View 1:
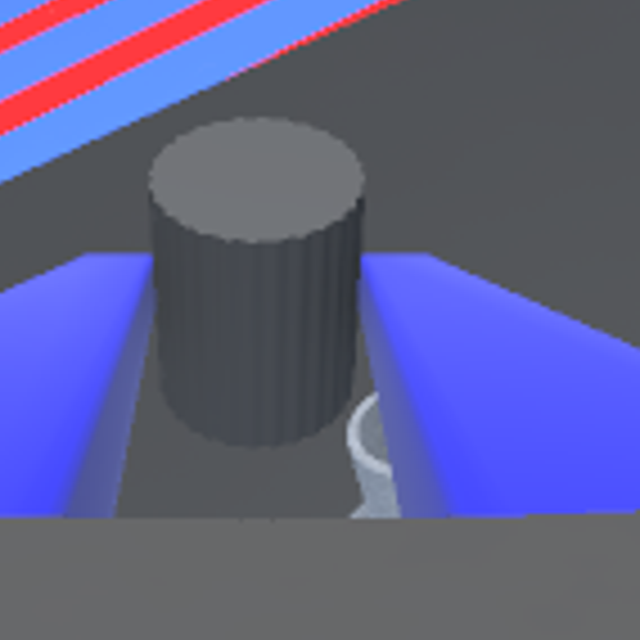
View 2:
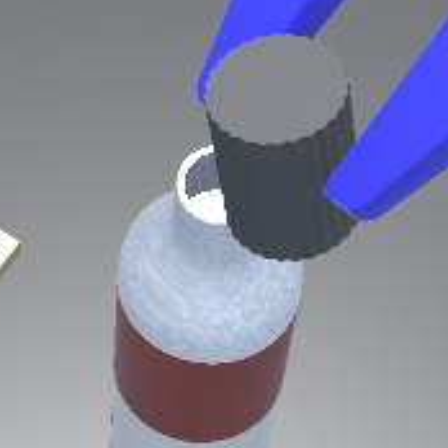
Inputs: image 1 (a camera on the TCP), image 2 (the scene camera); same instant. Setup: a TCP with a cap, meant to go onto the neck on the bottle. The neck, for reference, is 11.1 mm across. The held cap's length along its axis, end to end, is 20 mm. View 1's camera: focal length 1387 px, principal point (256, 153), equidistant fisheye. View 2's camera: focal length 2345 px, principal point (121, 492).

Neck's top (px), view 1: (409, 424)
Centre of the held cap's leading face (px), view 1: (256, 378)
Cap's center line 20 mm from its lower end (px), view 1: (256, 179)
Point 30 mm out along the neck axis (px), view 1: (335, 143)
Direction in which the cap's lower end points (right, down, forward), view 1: [0.00, 0.83, 0.56]
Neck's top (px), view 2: (221, 184)
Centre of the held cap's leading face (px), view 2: (293, 207)
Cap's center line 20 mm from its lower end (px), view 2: (276, 90)
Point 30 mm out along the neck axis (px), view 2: (238, 44)
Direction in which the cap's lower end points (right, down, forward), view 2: [0.15, 0.53, 0.83]
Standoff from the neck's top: 8.9 mm
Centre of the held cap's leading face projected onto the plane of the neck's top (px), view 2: (286, 244)
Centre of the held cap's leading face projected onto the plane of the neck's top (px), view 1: (282, 450)

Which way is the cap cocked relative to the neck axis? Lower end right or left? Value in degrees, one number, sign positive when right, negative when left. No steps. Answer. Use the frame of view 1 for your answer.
-14

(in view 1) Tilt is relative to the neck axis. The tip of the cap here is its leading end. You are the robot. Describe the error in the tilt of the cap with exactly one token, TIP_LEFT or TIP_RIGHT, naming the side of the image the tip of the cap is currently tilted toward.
TIP_LEFT

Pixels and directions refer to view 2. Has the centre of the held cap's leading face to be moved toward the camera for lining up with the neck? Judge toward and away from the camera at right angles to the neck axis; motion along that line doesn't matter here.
No

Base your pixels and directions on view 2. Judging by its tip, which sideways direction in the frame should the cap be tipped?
Left

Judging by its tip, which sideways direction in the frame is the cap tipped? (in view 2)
Right

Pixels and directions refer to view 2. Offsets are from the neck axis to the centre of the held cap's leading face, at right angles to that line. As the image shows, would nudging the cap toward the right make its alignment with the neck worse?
Yes
